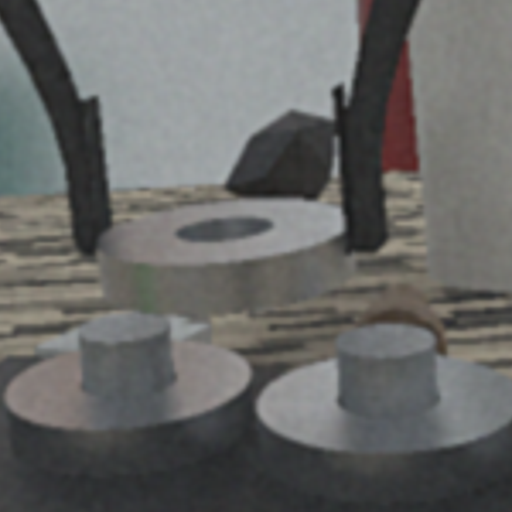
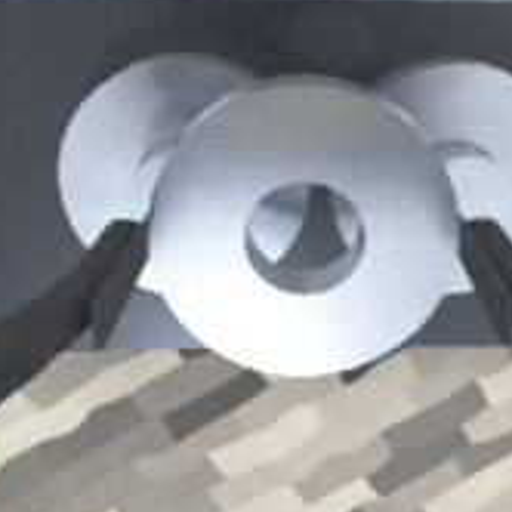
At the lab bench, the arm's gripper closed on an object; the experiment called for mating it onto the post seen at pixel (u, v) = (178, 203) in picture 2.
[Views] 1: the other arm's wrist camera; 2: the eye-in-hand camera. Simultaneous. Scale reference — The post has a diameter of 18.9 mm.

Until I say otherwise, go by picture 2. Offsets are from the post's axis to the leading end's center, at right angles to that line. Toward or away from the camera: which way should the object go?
Away from the camera
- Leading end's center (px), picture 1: (229, 277)
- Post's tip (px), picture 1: (124, 326)
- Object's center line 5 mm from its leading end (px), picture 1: (226, 252)
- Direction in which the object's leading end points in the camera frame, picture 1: [0.10, 0.99, 0.14]
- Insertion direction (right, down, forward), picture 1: [0.07, 0.99, 0.15]
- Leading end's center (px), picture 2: (304, 219)
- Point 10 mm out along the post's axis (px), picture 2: (169, 222)
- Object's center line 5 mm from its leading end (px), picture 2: (304, 229)
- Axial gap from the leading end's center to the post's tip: 11 mm
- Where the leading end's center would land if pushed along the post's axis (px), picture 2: (302, 198)
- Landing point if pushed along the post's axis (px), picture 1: (233, 330)
